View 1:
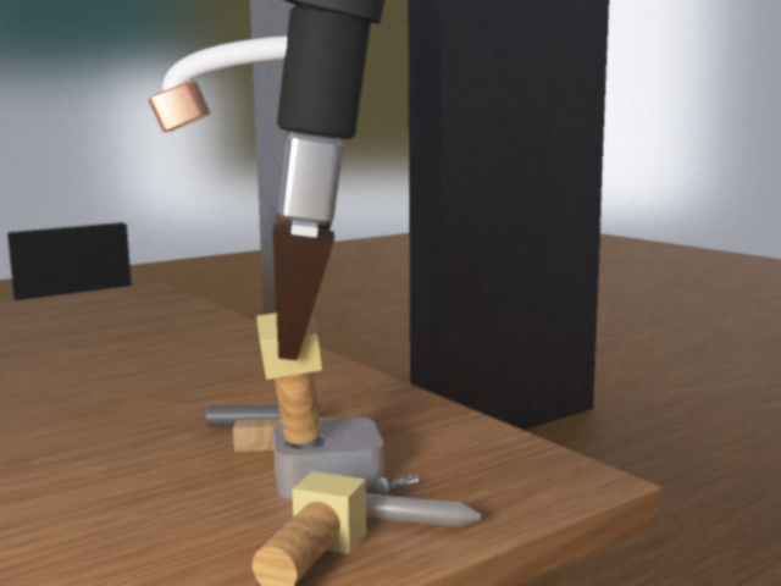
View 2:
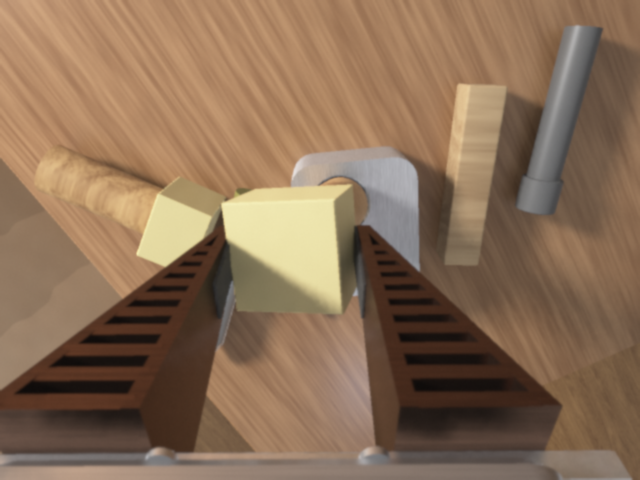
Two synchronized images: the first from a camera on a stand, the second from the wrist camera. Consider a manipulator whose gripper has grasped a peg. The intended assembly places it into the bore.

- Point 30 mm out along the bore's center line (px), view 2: (343, 224)
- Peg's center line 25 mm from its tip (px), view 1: (298, 402)
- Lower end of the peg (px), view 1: (302, 432)
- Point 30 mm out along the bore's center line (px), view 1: (304, 400)
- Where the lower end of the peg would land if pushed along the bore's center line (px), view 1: (302, 441)
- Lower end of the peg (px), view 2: (341, 204)
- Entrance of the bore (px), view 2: (340, 204)
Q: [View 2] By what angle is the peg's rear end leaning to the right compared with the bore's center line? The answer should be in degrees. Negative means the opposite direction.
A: -14
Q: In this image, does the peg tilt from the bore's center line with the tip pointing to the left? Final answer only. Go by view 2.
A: No
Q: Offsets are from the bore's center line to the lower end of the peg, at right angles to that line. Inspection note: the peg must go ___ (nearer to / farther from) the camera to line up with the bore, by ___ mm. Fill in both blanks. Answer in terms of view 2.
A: Farther from, 2 mm
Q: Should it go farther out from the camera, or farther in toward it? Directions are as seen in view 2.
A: Farther out from the camera, 2 mm.
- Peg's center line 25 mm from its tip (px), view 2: (329, 215)
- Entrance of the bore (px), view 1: (306, 441)
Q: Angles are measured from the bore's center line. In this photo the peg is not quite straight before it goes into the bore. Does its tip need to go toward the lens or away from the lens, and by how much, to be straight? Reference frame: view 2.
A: Toward the lens, 8°
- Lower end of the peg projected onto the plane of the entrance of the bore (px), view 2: (340, 200)
